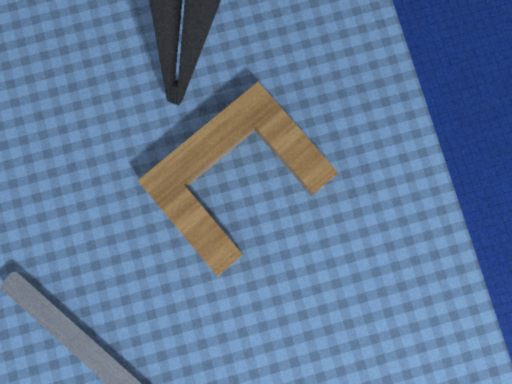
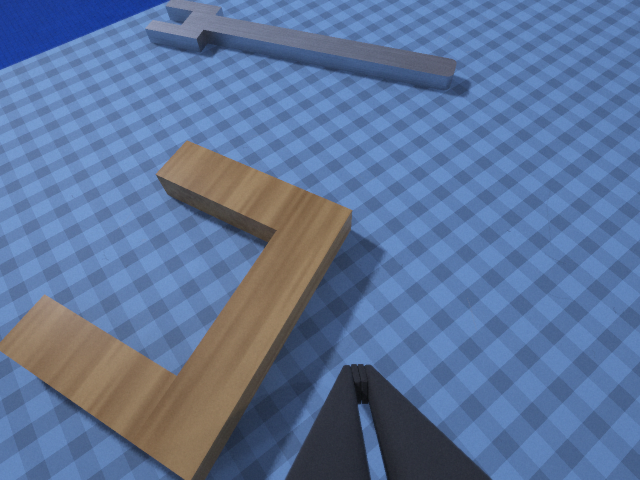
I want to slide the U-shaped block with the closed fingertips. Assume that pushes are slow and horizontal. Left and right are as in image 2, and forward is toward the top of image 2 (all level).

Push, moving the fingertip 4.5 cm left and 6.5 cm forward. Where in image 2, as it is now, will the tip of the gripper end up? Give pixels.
(256, 234)

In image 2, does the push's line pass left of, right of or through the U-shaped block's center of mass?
Right of it

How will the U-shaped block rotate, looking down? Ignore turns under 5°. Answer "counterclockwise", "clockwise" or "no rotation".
counterclockwise
